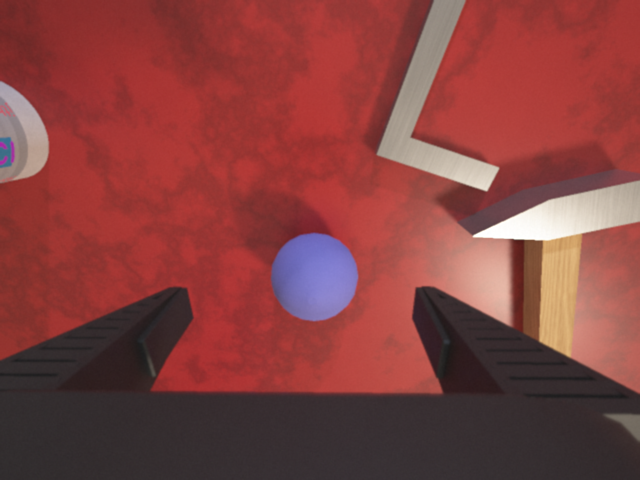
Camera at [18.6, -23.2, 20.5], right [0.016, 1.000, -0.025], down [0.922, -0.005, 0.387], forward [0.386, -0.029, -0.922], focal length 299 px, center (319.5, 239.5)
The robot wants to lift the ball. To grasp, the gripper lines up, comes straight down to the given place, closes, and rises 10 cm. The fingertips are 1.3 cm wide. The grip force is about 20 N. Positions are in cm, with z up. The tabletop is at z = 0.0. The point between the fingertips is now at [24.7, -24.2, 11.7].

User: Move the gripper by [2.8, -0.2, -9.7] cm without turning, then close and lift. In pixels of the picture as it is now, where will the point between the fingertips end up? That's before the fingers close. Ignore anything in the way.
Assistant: [311, 255]

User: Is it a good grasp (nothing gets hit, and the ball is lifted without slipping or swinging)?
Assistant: Yes
